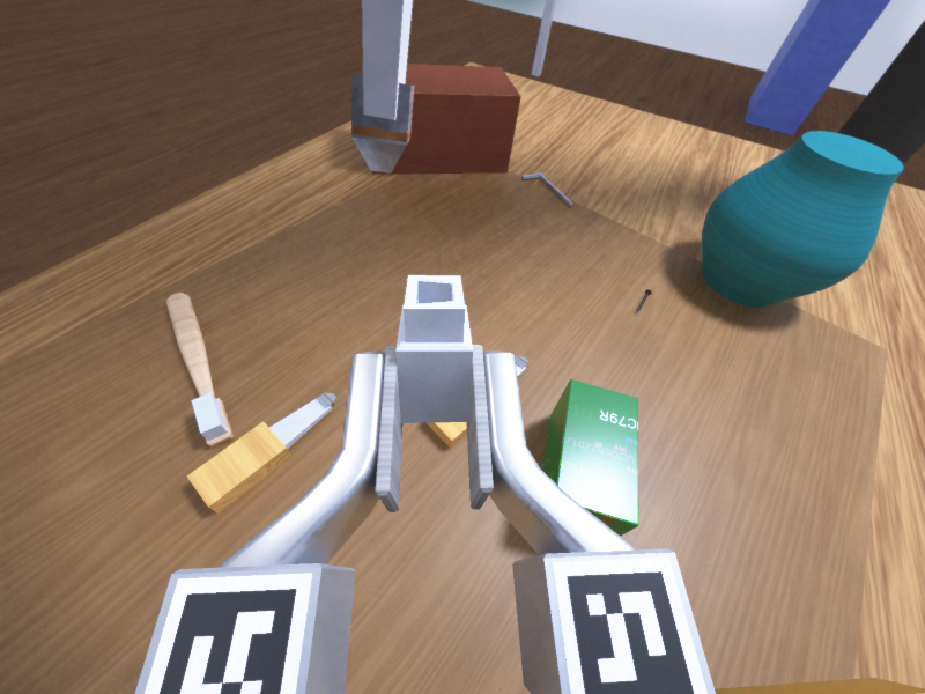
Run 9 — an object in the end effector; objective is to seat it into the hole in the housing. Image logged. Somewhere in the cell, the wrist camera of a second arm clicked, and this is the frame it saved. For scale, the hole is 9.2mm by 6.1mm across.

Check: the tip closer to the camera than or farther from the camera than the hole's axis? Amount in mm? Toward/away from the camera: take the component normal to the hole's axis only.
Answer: Closer, 11.9 mm
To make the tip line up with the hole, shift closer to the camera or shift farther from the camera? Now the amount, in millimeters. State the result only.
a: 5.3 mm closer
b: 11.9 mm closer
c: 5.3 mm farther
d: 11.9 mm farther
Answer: d
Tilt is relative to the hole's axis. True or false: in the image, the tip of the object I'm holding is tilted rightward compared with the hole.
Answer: False
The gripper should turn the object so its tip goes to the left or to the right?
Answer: So the tip goes to the right.
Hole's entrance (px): [434, 290]
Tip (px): [382, 169]
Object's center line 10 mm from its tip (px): [387, 60]
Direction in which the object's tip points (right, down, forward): [-0.16, 0.82, 0.54]
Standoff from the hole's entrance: 20.9 mm
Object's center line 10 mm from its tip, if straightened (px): [374, 58]
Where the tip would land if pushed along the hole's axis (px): [393, 327]
